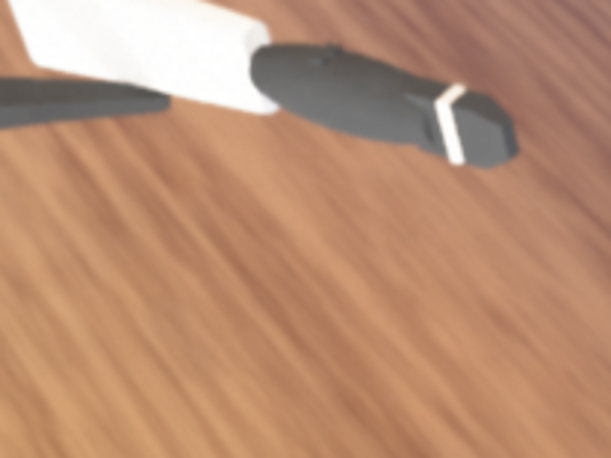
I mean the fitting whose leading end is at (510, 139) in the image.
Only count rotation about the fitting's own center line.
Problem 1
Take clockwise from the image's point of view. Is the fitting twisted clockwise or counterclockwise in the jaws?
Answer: counterclockwise
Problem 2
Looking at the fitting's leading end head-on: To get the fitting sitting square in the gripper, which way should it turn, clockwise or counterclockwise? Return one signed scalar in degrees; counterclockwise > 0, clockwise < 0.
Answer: -18.0
